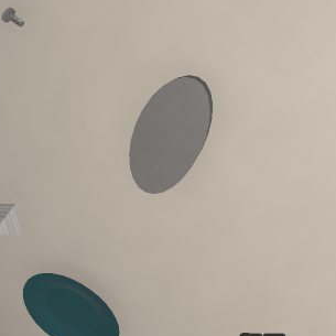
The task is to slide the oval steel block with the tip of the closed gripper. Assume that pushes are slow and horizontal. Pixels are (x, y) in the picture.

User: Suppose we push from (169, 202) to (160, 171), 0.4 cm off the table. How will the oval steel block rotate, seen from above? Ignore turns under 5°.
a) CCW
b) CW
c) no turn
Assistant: b
